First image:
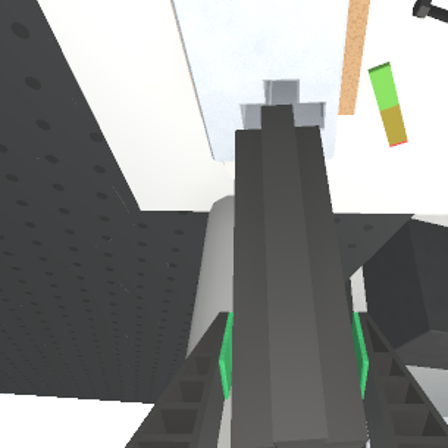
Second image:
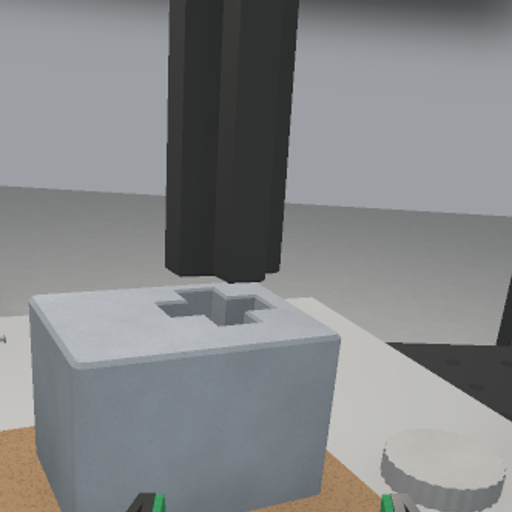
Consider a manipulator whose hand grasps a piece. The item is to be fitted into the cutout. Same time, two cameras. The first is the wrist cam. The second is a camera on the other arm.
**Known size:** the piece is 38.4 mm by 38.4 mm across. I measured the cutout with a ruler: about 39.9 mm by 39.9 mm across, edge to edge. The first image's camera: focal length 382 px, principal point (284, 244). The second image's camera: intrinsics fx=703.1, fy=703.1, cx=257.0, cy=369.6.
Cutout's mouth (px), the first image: (282, 118)
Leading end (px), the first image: (277, 137)
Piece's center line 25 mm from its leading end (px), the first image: (280, 177)
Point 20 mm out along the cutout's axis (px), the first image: (281, 146)
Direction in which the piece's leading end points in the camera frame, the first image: [-0.06, -0.84, 0.53]
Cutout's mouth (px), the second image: (216, 305)
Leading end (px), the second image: (222, 271)
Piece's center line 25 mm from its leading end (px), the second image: (226, 199)
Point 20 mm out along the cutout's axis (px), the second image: (219, 251)
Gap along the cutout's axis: 13.0 mm
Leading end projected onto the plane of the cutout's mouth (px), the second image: (220, 306)
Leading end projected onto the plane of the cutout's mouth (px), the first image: (278, 119)
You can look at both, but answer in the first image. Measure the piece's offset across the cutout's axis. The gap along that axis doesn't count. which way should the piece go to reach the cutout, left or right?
right
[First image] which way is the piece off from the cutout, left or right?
left
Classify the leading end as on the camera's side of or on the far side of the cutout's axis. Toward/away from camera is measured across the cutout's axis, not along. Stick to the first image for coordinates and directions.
Far side
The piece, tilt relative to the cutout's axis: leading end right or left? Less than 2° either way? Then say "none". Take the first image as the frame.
Left
